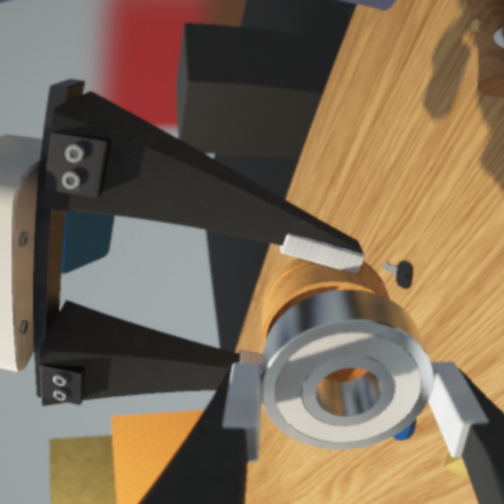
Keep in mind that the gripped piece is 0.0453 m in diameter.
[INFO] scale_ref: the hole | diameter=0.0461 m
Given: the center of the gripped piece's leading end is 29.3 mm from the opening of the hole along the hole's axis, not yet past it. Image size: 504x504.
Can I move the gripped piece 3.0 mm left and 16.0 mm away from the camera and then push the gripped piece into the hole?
Yes. It's already straight, so go ahead.
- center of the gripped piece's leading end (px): (343, 359)
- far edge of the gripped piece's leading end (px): (350, 414)
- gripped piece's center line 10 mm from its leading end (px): (347, 382)
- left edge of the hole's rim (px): (267, 352)
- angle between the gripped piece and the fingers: 8°
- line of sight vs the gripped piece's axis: 39°
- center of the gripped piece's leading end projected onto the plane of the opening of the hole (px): (333, 303)
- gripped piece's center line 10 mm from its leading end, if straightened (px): (347, 383)
